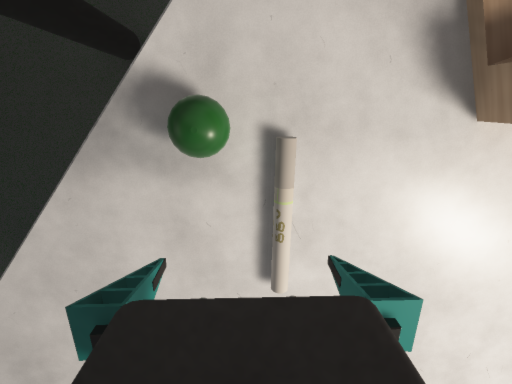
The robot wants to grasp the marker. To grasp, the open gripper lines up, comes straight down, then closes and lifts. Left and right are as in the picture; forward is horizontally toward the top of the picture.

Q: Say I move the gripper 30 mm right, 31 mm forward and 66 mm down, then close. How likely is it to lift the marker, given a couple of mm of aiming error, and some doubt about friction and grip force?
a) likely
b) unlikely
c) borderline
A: c

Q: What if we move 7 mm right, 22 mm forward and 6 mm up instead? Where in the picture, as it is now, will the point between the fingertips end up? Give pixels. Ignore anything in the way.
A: (259, 231)

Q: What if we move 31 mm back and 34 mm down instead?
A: (247, 272)
